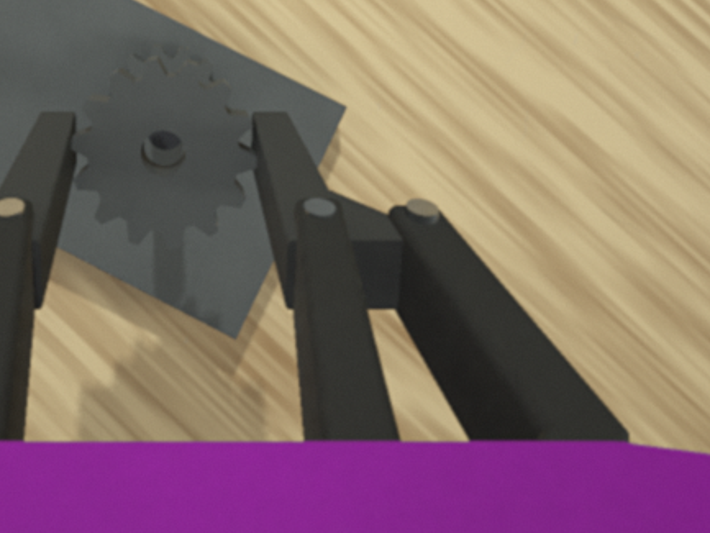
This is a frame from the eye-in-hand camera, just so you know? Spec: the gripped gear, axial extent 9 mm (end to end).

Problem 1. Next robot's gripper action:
It's lined up and straight, so guide it straight on.
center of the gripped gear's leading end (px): (164, 144)
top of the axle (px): (165, 131)
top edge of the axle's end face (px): (165, 113)
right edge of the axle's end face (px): (183, 131)
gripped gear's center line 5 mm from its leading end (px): (163, 149)
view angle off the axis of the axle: 9.2°

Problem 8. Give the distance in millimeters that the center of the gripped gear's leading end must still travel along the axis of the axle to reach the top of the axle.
Hard to tell when looking along the axis: about 8 to 26 mm. A look from the side would settle it.
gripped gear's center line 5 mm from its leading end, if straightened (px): (164, 149)
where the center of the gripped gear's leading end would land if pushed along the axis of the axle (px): (165, 131)
